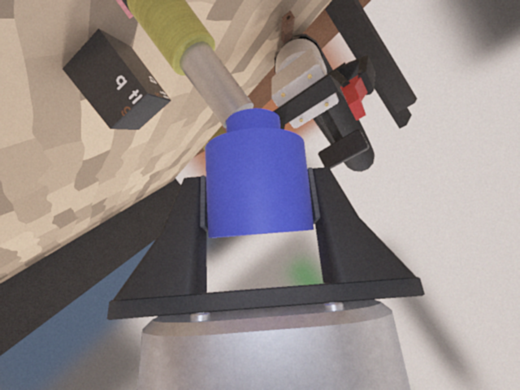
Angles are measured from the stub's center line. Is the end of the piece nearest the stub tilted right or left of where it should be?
right

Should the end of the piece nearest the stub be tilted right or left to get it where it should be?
left

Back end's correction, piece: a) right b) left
a

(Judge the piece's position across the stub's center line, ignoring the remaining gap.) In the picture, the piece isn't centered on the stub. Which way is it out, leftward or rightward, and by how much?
Rightward, 3.4 mm

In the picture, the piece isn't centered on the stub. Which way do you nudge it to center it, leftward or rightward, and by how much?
Leftward, 3.4 mm

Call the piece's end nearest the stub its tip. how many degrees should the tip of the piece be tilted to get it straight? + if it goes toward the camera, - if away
+15.9°
